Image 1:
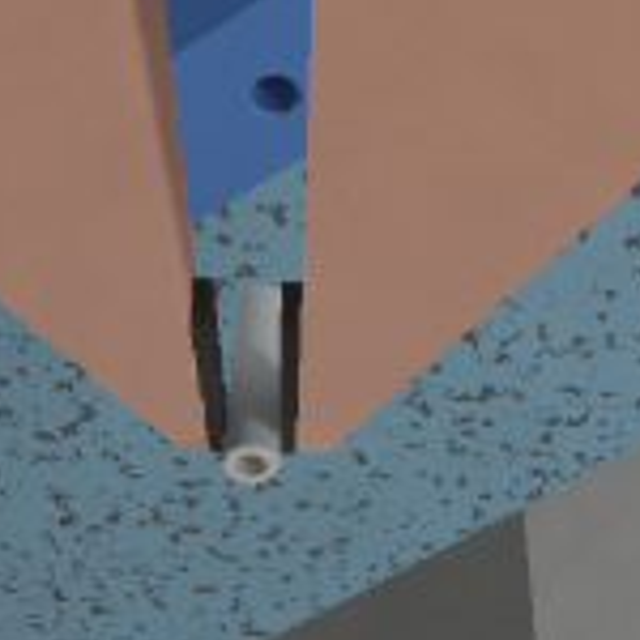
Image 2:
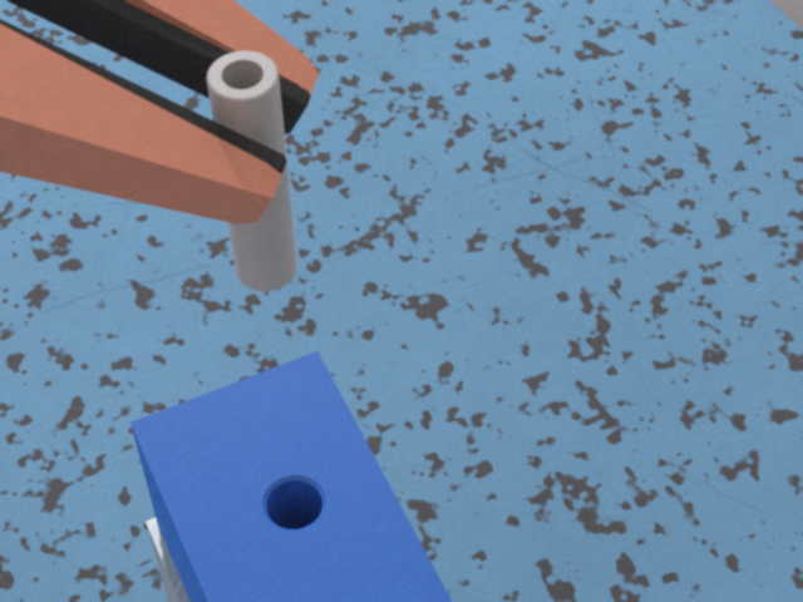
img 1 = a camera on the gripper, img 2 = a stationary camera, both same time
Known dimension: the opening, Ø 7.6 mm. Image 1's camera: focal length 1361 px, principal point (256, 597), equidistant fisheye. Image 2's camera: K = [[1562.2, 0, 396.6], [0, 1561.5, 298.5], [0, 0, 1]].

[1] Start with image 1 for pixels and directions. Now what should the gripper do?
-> It's lined up and straight, so guide it straight in.
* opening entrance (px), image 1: (275, 96)
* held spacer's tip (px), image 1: (261, 304)
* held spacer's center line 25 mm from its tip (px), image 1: (252, 441)
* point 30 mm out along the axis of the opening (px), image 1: (267, 208)
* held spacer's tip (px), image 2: (266, 267)
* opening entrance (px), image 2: (294, 502)
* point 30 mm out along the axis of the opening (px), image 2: (278, 376)
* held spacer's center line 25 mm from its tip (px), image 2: (246, 104)
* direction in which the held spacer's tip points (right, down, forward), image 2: [0.01, 0.61, 0.79]
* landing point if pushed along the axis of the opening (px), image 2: (294, 502)
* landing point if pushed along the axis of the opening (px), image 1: (275, 97)

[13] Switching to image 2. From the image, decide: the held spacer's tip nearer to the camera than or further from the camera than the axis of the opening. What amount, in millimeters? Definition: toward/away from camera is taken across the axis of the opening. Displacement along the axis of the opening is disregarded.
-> 0.0 mm
